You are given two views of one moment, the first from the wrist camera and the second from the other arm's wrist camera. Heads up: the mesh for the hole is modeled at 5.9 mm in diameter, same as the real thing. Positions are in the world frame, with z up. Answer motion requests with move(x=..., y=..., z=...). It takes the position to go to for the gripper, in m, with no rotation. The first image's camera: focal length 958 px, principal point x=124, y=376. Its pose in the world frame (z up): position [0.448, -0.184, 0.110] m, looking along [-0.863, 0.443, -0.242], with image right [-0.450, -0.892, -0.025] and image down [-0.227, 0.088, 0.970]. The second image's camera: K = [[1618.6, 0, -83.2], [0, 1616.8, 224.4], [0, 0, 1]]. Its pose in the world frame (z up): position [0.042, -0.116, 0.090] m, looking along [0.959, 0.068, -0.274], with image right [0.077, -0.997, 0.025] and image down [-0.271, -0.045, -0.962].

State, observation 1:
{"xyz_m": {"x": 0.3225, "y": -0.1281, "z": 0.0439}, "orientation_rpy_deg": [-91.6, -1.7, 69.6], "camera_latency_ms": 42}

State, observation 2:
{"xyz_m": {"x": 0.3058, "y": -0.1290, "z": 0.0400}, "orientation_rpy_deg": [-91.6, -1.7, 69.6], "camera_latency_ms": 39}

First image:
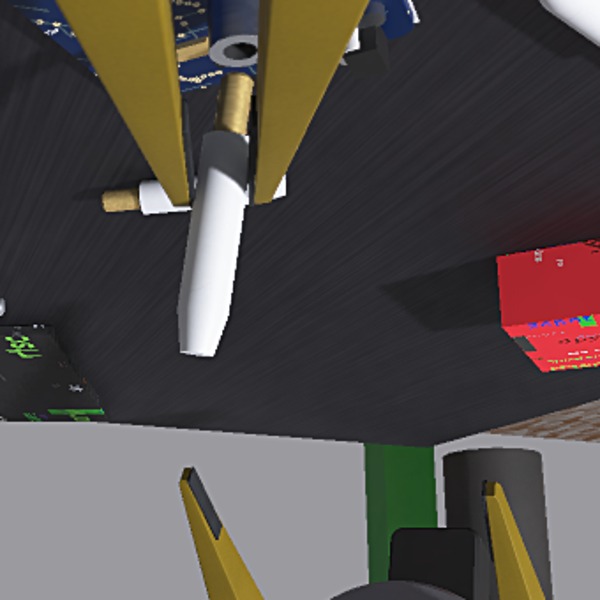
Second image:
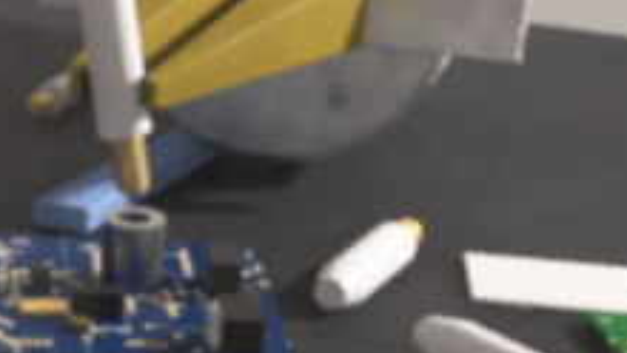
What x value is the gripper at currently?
0.3058 m

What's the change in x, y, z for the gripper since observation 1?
{"x": -0.0167, "y": -0.0009, "z": -0.0039}
